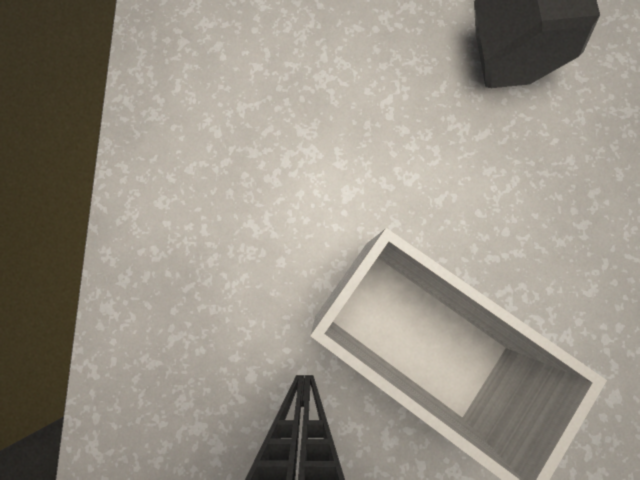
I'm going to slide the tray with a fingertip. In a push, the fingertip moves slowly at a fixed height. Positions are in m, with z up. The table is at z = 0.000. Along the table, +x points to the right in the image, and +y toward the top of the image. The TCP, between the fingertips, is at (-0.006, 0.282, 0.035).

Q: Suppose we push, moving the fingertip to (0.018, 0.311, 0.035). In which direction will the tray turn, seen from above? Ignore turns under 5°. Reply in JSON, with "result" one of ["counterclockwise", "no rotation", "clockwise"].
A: {"result": "clockwise"}

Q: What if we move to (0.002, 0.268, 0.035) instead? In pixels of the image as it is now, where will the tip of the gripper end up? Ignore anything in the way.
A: (320, 409)
